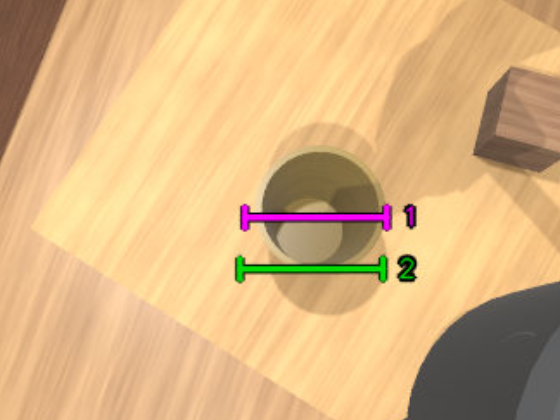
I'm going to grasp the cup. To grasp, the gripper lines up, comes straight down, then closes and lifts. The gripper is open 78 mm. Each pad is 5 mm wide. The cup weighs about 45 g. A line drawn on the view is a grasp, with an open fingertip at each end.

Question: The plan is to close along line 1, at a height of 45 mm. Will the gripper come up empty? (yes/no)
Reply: no
